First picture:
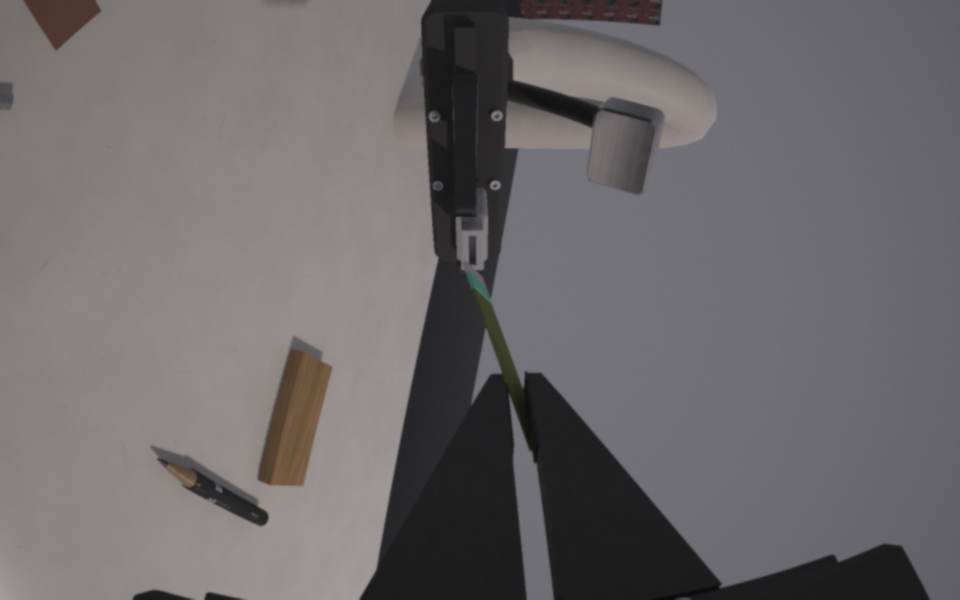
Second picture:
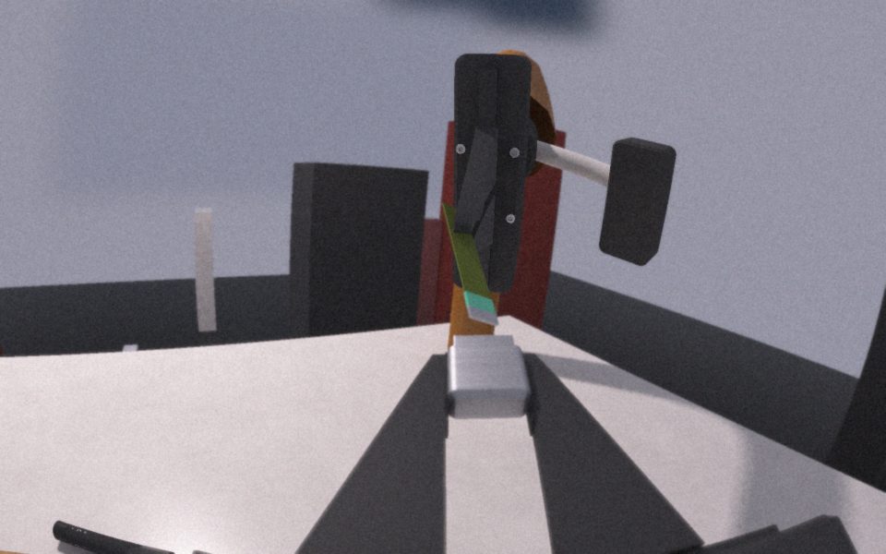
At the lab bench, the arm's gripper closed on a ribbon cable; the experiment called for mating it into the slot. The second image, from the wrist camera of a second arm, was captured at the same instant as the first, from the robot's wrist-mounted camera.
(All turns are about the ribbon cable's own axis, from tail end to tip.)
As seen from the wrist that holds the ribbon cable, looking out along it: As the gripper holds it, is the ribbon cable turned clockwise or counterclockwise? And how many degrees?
counterclockwise, 30 degrees

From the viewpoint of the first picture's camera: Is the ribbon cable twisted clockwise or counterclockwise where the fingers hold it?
counterclockwise
